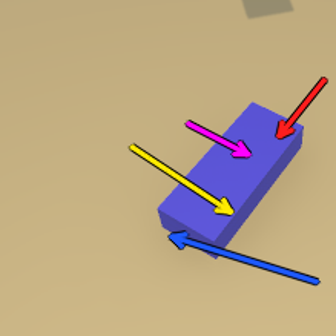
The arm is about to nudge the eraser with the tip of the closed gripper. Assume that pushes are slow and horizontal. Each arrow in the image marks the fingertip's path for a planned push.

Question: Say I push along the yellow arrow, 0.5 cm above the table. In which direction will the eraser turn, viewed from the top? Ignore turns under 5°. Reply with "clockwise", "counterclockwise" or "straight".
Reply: counterclockwise
